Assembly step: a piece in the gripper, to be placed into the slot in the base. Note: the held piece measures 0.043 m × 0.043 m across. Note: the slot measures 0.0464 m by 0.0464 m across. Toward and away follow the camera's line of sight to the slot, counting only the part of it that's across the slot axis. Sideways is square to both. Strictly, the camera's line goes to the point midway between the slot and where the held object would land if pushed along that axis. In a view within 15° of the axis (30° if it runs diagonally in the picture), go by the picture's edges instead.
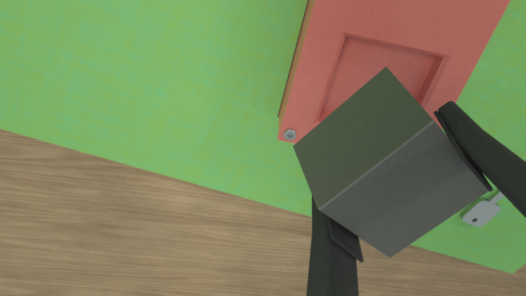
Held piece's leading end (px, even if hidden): [369, 137]
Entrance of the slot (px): [377, 93]
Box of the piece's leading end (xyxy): [294, 67, 440, 193]
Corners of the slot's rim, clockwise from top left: [346, 37], [444, 59], [405, 141], [317, 123]
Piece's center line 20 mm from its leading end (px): [391, 171]
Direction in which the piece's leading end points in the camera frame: [-0.18, -0.61, 0.77]
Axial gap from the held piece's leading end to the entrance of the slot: 48.5 mm
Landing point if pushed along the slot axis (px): [355, 80]
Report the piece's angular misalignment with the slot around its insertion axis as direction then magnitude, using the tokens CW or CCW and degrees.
CW 34.7
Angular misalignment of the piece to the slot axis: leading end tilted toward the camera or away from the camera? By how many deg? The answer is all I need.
Toward, 8.0°
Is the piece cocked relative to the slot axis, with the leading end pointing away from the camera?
No
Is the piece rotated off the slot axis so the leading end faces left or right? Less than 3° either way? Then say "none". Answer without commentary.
Left
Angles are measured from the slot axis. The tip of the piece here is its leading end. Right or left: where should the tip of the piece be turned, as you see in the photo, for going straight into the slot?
right
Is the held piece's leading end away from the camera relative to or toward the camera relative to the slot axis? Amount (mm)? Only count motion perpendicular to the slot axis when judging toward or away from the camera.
Toward, 10.2 mm
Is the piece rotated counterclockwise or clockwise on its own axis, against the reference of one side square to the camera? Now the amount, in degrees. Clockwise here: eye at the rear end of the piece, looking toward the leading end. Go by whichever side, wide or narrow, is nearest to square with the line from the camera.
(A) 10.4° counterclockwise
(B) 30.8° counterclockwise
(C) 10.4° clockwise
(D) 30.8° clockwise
A
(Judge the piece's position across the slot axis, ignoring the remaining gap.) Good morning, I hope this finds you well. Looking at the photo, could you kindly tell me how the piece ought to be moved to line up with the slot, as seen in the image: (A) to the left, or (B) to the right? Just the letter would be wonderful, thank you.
B
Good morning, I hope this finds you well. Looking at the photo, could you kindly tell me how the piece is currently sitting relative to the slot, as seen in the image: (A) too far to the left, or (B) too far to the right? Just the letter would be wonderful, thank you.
A
